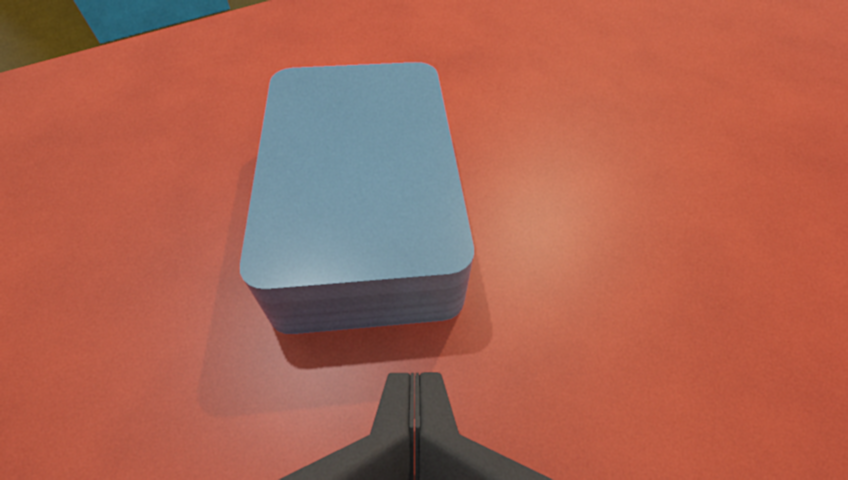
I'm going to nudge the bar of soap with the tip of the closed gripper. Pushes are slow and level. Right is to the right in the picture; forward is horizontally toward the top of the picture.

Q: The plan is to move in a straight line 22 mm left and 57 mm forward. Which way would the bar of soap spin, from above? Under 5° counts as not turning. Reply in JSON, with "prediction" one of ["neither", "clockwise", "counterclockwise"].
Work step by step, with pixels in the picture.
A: The push goes from [414, 418] to [347, 227].
In the picture, it goes mostly up.
The center of mass is at [361, 182].
The push's line passes left of the center of mass.
Pushing up, left of the center of mass, turns it clockwise.
Answer: {"prediction": "clockwise"}
